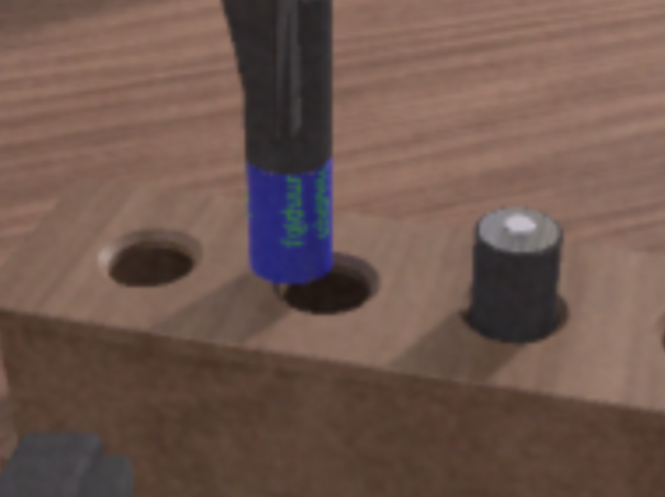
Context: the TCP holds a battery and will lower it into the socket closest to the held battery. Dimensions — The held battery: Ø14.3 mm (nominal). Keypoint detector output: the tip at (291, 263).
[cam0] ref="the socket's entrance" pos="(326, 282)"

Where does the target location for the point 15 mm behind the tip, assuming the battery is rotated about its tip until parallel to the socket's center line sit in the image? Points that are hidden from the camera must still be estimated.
(288, 188)
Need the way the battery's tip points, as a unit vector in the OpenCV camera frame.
[-0.02, 0.89, 0.45]
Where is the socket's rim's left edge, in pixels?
(281, 284)
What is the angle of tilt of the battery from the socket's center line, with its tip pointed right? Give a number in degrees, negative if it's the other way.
-1
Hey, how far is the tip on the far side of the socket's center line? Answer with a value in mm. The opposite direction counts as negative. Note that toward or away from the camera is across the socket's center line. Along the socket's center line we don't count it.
2.0
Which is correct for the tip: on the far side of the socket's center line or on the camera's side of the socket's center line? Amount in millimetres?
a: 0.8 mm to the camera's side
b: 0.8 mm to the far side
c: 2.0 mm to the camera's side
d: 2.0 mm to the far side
d
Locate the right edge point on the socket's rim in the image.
(371, 280)
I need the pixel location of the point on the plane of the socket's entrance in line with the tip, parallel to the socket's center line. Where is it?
(291, 276)
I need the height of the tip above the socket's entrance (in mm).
2.9
